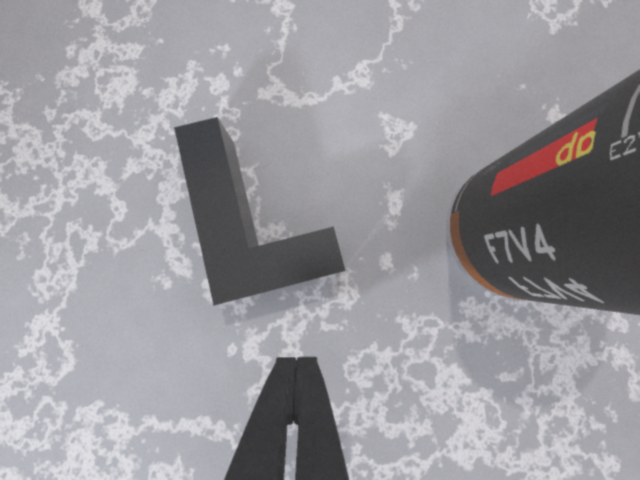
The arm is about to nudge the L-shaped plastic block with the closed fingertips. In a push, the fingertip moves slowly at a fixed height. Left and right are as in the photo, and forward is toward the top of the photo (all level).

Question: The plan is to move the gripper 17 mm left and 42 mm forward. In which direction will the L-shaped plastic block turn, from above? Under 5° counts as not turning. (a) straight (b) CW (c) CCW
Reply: a

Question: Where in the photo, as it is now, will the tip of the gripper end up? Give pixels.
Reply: (262, 268)

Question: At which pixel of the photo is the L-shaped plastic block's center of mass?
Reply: (248, 228)

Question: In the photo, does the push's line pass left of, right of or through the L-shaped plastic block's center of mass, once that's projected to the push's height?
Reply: Through it
